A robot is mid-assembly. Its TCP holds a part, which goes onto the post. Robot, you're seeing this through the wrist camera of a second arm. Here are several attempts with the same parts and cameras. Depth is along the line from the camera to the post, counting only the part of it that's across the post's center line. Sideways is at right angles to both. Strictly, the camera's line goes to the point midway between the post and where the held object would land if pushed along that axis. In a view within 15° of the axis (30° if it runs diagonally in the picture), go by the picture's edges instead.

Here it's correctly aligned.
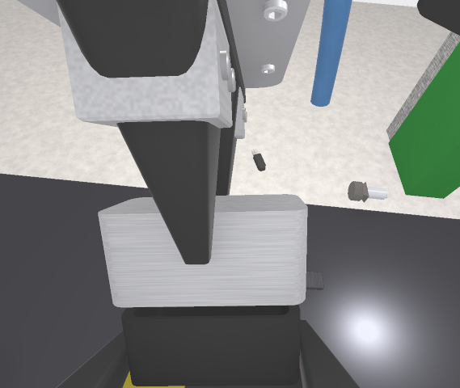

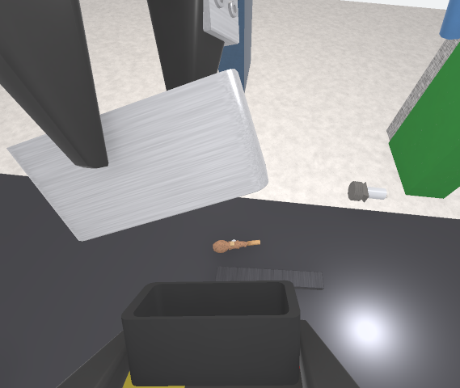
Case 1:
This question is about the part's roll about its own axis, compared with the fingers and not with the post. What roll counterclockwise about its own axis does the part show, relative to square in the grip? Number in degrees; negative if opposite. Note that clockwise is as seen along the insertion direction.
+23
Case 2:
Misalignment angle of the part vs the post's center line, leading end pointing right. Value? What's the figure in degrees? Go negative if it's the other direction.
+19
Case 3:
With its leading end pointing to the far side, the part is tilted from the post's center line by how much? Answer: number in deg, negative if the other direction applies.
+9
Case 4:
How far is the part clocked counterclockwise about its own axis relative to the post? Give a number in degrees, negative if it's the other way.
-1
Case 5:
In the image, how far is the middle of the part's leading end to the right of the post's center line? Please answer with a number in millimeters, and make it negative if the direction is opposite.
-9.2
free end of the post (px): (214, 297)

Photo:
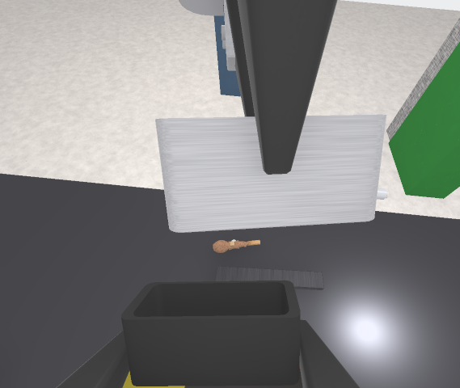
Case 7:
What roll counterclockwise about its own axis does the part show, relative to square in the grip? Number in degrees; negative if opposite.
0
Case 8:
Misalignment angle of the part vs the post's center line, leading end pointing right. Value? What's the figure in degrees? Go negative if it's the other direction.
0
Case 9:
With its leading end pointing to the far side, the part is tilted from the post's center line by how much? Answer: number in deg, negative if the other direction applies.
+4
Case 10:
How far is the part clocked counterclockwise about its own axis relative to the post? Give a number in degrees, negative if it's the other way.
+6
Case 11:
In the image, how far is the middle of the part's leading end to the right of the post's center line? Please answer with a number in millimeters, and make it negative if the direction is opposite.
+19.2
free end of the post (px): (214, 297)

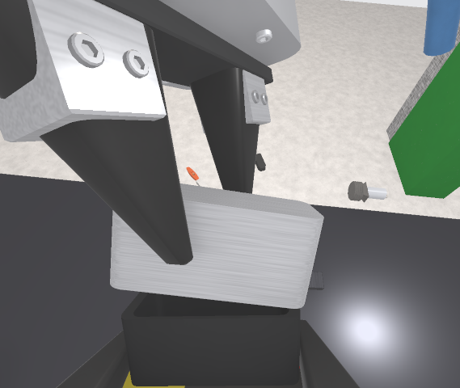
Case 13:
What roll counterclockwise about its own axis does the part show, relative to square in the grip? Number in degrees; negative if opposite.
+27
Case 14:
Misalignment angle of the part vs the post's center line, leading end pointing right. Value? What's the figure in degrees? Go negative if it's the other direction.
-10
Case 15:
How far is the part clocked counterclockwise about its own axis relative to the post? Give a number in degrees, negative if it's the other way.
+3
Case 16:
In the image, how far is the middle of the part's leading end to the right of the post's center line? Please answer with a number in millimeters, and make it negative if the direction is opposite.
+0.1
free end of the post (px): (214, 297)

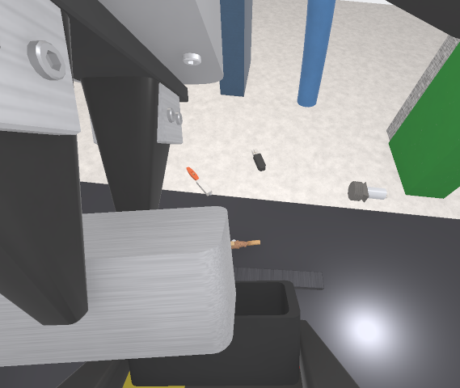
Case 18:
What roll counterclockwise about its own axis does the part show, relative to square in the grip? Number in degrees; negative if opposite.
0
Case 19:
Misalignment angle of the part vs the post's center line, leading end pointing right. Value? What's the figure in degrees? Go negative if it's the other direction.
+5
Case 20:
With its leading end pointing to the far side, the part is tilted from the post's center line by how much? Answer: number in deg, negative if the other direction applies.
+8
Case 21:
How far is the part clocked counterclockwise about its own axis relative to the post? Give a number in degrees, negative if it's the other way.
+2
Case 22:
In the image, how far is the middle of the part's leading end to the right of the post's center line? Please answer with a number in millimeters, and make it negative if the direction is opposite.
-24.6
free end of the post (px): (214, 297)

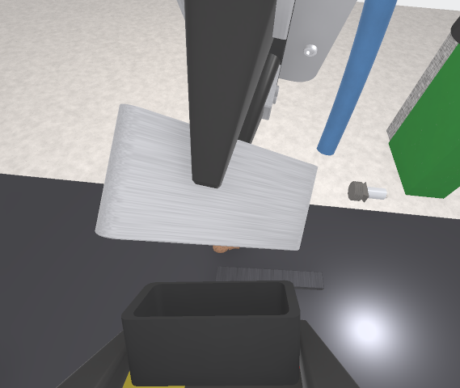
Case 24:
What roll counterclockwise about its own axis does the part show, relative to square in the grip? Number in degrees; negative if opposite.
+30
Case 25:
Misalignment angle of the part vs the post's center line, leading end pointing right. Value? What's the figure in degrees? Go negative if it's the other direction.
-15
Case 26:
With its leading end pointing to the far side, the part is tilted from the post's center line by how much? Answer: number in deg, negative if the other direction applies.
-6
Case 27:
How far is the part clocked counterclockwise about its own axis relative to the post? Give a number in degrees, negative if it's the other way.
+30
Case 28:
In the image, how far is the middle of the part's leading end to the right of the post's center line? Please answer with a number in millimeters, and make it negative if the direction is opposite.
-0.2
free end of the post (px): (214, 297)

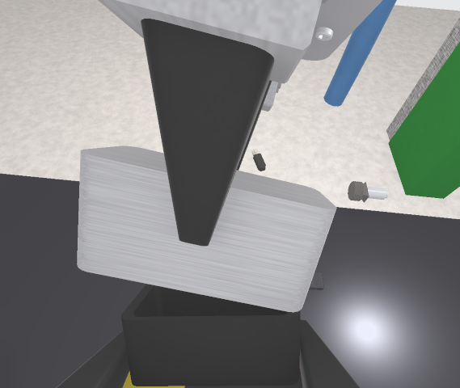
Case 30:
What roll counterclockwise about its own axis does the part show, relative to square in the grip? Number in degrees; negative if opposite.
0
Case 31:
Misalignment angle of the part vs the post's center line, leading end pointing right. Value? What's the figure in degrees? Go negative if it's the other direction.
-13
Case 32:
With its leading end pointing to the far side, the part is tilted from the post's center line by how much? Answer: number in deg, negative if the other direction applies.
+7
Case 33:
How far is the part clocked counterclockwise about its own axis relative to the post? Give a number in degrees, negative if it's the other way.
+1
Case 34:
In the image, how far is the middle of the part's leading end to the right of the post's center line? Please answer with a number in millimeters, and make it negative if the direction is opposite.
-3.6
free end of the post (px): (214, 297)
